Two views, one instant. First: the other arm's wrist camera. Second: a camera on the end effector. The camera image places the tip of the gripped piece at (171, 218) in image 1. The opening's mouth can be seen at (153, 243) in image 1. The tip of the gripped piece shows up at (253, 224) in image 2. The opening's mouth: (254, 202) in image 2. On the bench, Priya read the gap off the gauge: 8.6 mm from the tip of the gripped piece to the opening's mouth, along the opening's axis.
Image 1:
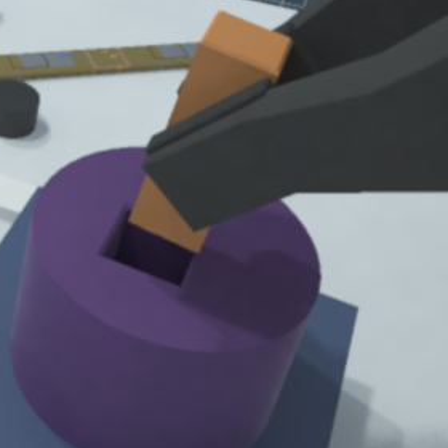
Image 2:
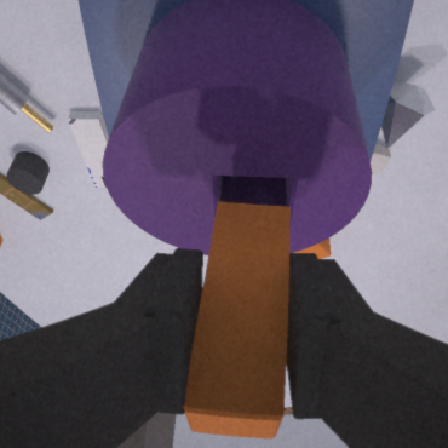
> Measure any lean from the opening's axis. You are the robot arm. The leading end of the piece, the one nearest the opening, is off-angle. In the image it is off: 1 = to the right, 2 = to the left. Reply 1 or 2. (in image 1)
2
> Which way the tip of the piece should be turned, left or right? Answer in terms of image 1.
It should be turned to the right.
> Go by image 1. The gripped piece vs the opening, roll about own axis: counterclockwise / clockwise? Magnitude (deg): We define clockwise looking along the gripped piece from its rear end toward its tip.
0°
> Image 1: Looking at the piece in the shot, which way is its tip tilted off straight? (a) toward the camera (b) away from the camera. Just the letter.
a
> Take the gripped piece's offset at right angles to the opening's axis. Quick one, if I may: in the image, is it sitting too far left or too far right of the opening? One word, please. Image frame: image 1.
right
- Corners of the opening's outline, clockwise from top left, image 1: (127, 205), (202, 233), (181, 284), (102, 253)
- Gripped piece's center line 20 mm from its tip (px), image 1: (201, 149)
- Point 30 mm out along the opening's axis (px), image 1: (181, 139)
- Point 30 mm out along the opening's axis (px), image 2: (251, 312)
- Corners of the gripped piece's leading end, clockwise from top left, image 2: (221, 201), (286, 206), (281, 245), (222, 241)
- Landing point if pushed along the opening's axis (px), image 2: (253, 196)
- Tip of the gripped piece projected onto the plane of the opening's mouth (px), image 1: (164, 247)
